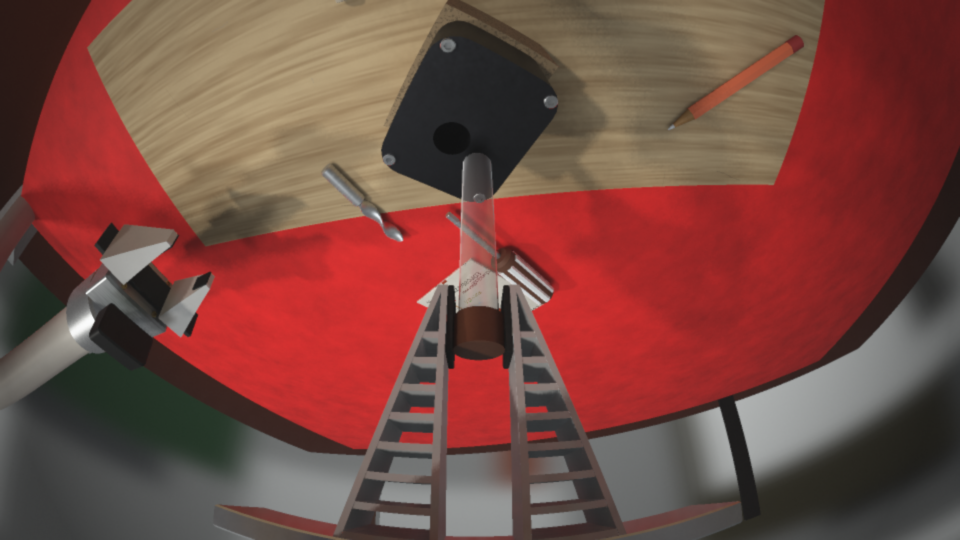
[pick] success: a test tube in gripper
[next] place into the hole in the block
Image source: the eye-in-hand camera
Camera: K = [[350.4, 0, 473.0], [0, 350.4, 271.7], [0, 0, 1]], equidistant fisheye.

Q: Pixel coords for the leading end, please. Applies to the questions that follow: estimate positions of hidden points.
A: (477, 163)
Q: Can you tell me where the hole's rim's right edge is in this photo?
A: (470, 139)
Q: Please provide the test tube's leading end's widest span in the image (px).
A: 25
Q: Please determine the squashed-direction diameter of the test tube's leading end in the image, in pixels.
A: 20
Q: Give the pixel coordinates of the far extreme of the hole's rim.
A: (451, 154)
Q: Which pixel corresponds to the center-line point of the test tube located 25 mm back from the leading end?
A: (477, 204)
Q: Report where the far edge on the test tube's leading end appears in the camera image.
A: (476, 172)
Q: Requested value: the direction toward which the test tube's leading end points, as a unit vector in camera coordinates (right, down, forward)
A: [0.00, -0.81, 0.58]
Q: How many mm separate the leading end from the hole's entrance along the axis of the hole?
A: 5.5 mm
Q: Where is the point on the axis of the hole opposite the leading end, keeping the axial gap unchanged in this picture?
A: (451, 145)
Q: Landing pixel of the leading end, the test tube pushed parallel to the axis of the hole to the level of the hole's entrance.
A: (476, 156)
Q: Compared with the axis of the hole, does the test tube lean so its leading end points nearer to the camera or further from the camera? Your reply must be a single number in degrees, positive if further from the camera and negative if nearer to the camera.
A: -5
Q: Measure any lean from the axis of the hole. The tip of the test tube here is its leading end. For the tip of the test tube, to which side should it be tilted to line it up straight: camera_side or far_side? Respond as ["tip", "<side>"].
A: ["tip", "far_side"]
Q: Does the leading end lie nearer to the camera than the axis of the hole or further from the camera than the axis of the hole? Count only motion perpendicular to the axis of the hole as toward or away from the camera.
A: Further
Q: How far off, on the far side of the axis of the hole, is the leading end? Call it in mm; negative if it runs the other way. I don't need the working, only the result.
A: 8.2
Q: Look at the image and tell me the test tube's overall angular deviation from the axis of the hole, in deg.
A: 5
